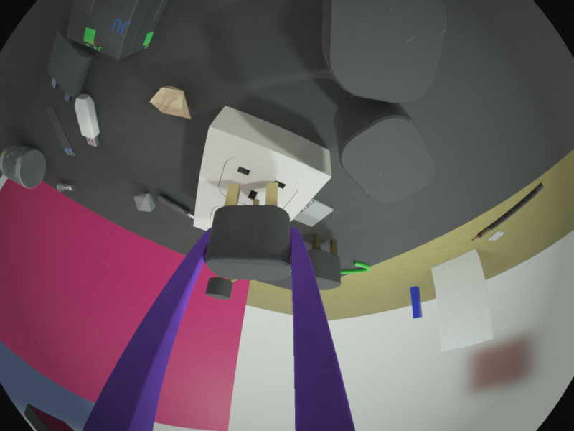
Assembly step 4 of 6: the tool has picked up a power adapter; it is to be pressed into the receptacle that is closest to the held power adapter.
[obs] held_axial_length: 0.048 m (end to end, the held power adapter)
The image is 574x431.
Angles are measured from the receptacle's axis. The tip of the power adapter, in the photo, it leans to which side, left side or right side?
left

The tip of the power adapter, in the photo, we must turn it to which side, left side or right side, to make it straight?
right

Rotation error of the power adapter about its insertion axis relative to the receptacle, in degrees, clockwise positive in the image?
-26

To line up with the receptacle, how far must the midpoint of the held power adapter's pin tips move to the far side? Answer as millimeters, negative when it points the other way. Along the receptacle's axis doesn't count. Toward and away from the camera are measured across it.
-4.4

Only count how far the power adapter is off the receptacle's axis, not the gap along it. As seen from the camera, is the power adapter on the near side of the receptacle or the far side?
far

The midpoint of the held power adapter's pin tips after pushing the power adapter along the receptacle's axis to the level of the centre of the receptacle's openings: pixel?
(256, 192)

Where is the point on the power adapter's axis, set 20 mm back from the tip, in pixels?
(252, 223)

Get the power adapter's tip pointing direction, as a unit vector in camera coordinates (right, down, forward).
[0.00, -0.84, 0.55]

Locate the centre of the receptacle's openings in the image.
(256, 187)

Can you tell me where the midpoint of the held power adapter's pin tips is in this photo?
(255, 195)

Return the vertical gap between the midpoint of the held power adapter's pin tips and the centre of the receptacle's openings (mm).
2.4 mm

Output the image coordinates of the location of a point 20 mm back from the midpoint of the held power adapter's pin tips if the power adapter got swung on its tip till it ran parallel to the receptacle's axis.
(248, 222)
